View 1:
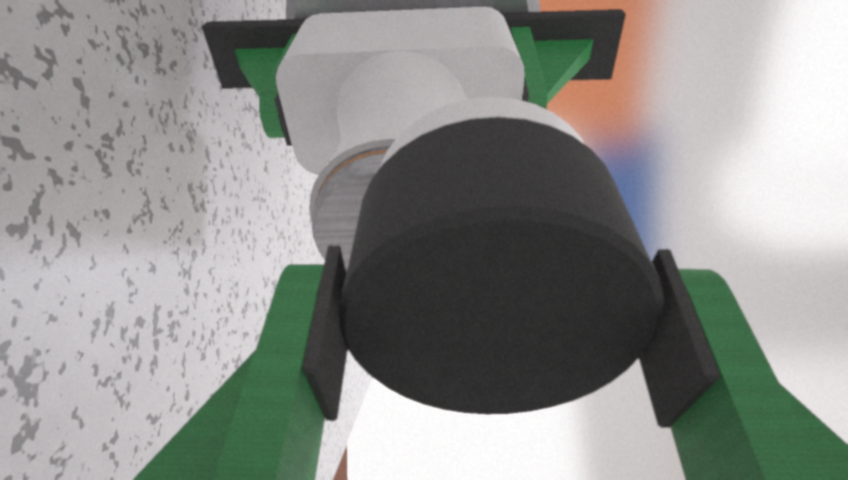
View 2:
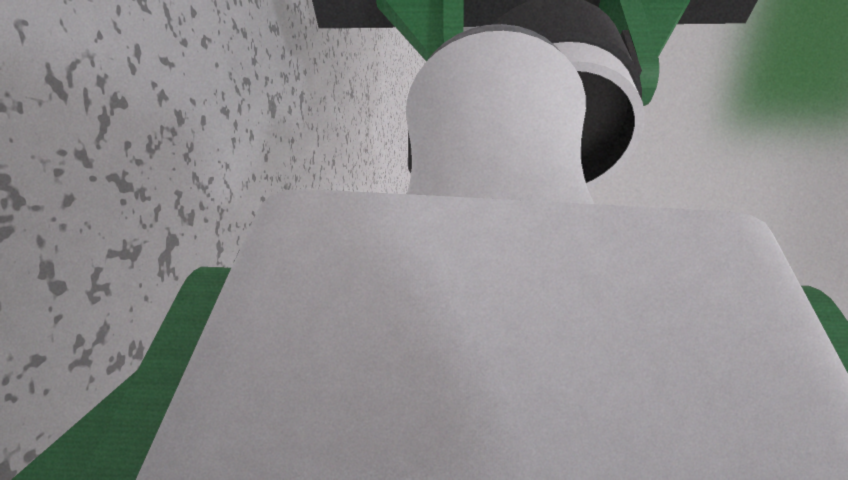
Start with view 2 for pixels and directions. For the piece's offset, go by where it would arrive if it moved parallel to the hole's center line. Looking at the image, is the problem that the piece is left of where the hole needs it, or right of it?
It's left of it.
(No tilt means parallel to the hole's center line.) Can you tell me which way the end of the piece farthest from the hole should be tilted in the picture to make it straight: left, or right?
Right
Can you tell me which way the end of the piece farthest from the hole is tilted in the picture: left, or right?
Left
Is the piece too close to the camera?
Yes.
